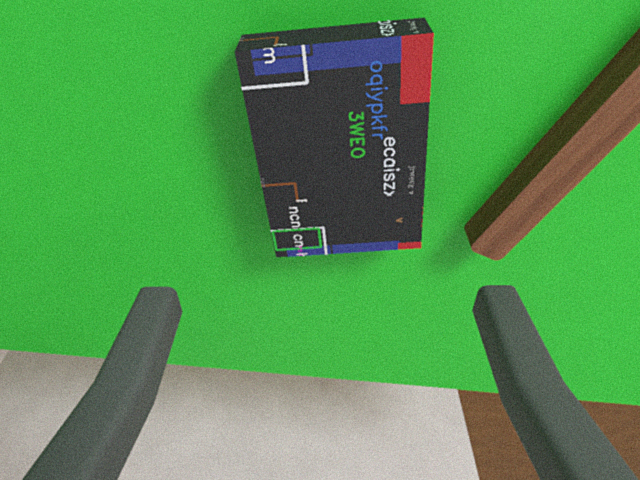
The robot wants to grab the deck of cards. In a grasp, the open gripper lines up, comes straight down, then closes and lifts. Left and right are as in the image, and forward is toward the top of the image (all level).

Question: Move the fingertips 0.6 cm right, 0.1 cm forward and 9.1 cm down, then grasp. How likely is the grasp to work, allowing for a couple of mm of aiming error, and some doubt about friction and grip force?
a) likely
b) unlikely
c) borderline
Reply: a

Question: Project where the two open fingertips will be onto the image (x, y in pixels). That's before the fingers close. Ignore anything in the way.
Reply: (245, 137) and (437, 136)

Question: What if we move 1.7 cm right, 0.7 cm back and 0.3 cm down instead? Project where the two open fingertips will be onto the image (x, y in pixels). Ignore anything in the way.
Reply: (244, 310) and (525, 309)

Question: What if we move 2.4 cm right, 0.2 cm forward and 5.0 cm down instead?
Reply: (280, 191) and (510, 189)

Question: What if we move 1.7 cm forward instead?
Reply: (166, 254) and (489, 252)

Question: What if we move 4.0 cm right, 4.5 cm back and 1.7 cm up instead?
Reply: (325, 445) and (589, 445)
